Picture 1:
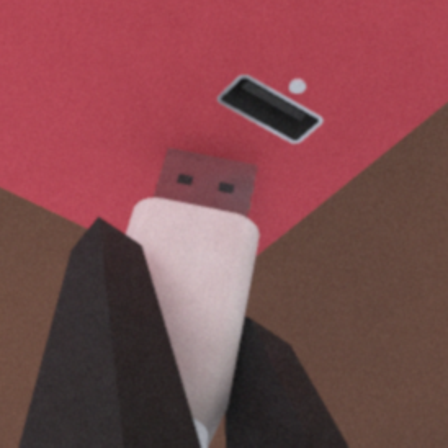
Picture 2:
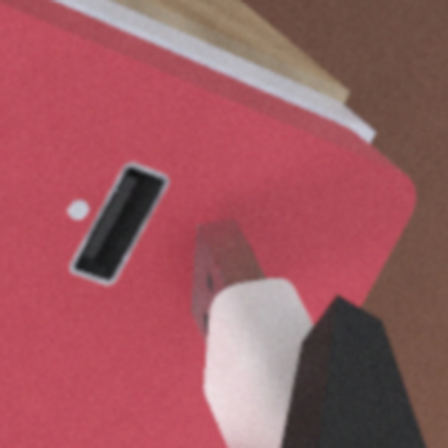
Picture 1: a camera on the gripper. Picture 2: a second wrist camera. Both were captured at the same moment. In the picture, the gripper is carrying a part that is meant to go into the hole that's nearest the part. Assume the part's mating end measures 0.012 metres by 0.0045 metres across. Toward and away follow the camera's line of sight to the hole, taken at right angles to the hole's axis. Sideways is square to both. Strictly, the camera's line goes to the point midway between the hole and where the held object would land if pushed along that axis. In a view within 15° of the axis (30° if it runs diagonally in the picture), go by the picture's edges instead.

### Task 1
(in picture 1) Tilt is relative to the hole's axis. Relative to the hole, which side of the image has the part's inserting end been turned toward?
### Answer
Right
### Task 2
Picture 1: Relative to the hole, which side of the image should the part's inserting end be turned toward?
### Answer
Left
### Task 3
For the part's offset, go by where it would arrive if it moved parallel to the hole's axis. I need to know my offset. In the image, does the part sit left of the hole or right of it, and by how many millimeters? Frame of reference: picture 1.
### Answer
Left of it, 8 mm
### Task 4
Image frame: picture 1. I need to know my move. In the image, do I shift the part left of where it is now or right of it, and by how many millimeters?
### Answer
Right of it, 8 mm
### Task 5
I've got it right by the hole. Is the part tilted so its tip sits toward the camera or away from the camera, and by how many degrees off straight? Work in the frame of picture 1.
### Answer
Tip away from the camera, 7°
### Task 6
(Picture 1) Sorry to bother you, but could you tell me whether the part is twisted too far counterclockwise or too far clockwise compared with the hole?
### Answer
Counterclockwise
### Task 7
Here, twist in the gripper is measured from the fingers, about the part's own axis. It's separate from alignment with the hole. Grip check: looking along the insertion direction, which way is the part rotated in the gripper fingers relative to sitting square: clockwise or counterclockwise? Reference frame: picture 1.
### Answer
Counterclockwise
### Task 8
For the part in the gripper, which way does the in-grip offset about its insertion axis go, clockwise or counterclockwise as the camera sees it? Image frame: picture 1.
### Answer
counterclockwise
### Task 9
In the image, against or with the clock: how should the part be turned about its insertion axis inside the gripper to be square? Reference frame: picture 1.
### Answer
with the clock
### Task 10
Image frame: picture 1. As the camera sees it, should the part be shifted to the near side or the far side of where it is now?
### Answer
the near side
